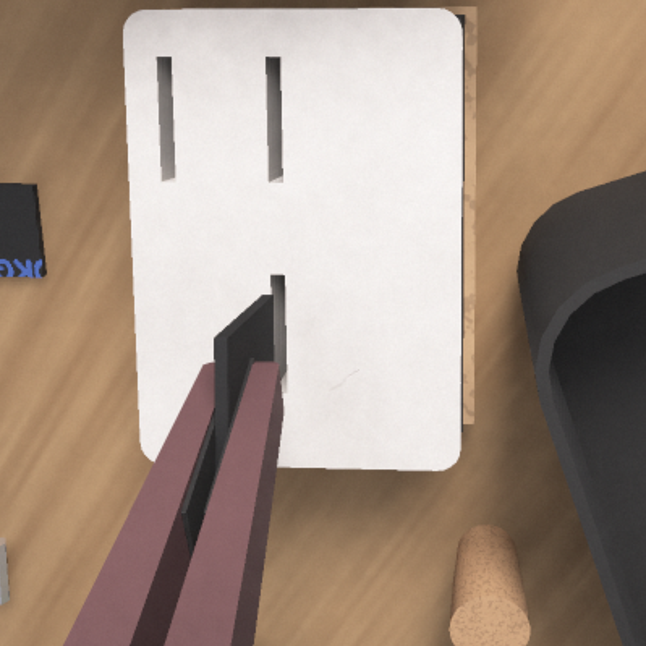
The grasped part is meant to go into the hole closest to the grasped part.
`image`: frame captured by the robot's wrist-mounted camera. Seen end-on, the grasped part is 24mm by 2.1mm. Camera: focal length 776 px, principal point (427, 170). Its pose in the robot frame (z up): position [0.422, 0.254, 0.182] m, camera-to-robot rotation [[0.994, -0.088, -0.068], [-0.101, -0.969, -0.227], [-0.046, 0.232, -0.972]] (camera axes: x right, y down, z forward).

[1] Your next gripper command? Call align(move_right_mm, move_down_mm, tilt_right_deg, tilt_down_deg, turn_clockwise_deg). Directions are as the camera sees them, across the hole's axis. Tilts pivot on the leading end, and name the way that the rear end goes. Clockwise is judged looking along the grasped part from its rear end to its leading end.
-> align(-1.1, -0.2, -2, 4, 0)
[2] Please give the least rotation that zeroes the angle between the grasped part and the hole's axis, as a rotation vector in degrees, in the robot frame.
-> [4, -2, 0]
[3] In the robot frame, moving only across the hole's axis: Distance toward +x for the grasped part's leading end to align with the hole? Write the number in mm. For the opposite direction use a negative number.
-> -1.1
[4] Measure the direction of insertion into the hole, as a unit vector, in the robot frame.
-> [-0.01, -0.12, -0.99]
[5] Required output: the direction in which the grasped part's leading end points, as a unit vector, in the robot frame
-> [-0.05, -0.19, -0.98]
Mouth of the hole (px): (279, 334)
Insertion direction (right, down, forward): [0.05, -0.11, 0.99]
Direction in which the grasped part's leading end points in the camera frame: [0.01, -0.04, 1.00]
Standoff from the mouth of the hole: 12.9 mm
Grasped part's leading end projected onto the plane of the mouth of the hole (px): (284, 335)
